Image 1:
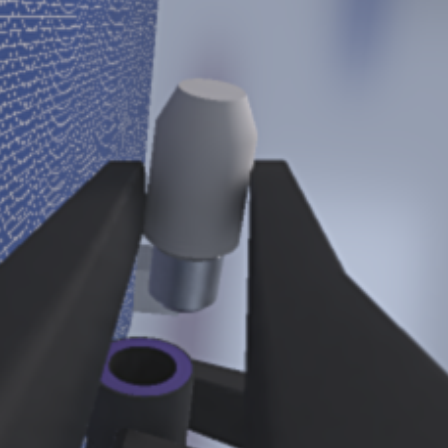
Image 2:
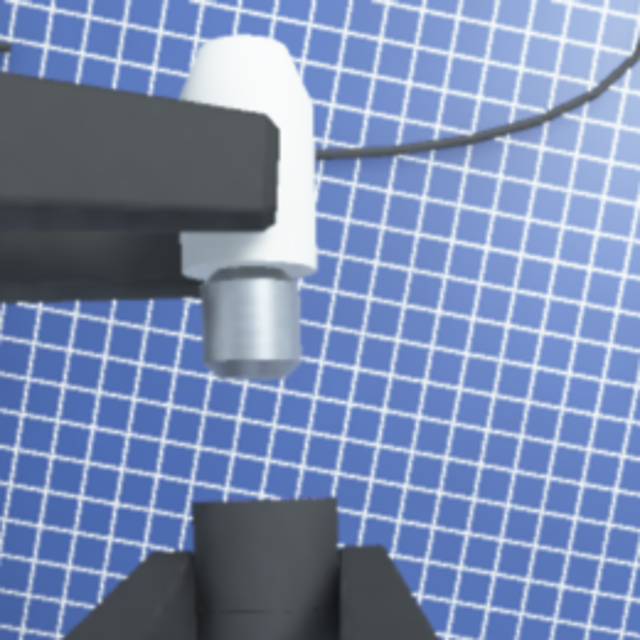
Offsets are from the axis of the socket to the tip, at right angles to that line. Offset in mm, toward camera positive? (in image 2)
6.3 mm
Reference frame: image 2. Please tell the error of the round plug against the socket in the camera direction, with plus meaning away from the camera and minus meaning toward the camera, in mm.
-6.3 mm
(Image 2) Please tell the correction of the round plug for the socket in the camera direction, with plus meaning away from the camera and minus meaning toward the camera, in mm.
+6.3 mm
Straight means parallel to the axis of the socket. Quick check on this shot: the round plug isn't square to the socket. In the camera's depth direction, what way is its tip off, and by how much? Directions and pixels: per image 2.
Away from the camera, 2°
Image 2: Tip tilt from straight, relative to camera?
2° away from the camera.
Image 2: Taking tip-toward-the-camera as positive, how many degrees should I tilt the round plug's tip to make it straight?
2 degrees
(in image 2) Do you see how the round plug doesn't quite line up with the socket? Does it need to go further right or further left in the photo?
It needs to go further right.
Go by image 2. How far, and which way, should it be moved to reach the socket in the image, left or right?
1.0 mm right
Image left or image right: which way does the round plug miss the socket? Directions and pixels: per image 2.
Image left
